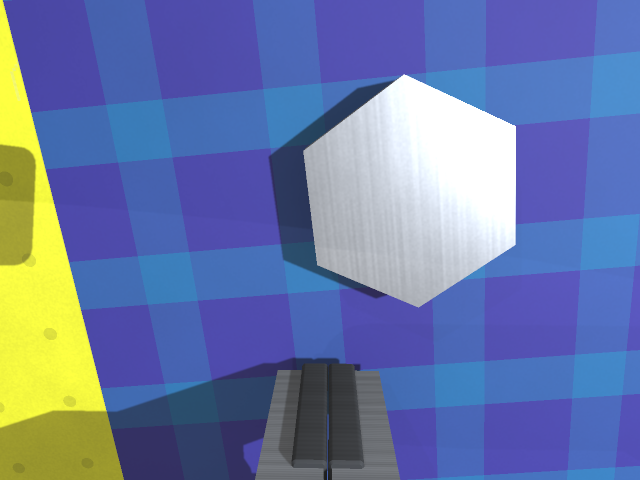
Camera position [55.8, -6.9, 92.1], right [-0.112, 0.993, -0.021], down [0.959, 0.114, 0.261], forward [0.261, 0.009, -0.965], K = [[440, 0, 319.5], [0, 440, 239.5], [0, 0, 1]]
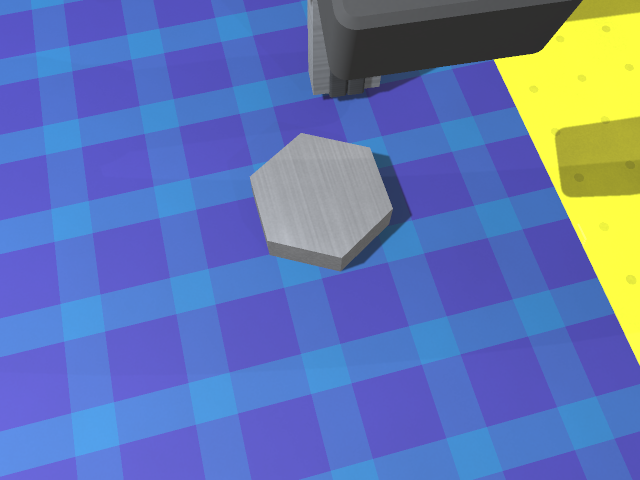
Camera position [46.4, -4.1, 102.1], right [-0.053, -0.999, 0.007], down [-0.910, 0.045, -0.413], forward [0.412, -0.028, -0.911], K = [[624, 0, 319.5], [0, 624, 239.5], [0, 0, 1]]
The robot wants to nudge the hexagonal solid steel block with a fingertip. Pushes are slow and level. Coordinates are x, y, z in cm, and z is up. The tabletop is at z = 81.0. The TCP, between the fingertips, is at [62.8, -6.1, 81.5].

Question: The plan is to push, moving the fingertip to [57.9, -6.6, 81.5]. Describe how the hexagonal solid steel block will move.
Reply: It slides, and turns clockwise by about 15° (seen from above).

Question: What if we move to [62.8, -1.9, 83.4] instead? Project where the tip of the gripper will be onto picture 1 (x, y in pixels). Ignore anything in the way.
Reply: [504, 455]

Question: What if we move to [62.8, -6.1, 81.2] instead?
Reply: [328, 381]

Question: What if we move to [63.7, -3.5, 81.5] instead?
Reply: [413, 425]

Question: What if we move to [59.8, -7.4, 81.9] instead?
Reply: [290, 282]

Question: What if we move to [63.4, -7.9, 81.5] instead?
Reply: [261, 398]
